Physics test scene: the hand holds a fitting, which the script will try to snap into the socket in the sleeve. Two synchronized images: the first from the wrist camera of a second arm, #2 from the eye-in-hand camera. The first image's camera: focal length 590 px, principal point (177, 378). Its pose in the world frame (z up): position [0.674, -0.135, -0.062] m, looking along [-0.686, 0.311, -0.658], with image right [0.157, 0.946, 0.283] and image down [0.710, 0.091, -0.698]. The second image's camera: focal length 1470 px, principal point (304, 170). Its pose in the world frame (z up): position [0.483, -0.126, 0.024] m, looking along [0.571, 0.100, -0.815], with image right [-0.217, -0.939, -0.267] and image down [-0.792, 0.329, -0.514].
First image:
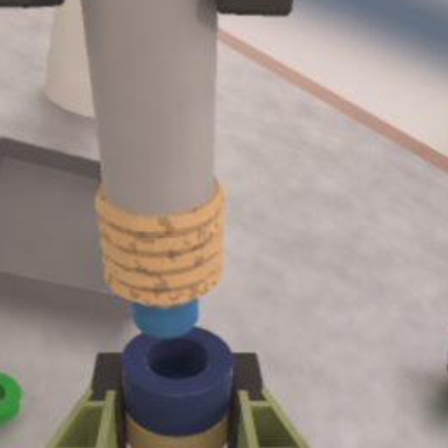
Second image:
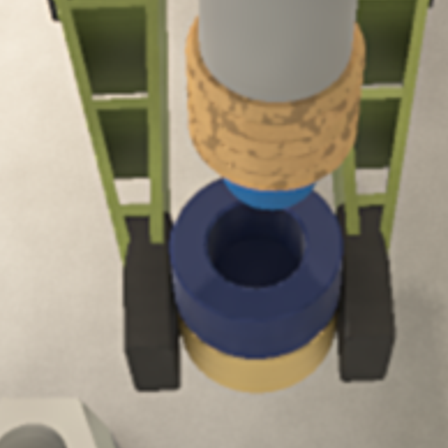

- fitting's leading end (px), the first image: (165, 317)
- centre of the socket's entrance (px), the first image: (177, 356)
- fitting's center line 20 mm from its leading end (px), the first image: (160, 220)
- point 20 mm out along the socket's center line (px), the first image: (177, 271)
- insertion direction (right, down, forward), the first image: [0.00, 0.75, 0.67]
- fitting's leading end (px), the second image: (270, 170)
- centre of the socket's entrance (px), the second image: (256, 242)
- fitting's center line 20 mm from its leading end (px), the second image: (274, 71)
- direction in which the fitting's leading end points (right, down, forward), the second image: [-0.04, 0.57, 0.82]
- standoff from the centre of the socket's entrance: 12.3 mm
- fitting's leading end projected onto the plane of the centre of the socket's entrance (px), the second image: (270, 219)
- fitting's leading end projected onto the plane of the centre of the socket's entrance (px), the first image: (166, 367)
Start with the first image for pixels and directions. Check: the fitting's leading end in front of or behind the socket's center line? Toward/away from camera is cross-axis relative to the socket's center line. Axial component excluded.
in front
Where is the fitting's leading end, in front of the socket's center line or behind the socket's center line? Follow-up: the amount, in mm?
3.5 mm in front
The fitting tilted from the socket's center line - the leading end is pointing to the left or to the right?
right
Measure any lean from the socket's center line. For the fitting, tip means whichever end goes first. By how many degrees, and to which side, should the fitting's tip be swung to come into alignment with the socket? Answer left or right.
2 degrees, left
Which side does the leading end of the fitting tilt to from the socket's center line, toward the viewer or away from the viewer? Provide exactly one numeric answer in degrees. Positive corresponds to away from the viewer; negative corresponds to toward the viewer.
3
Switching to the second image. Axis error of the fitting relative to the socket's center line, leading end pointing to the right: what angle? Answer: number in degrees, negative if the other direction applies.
-1
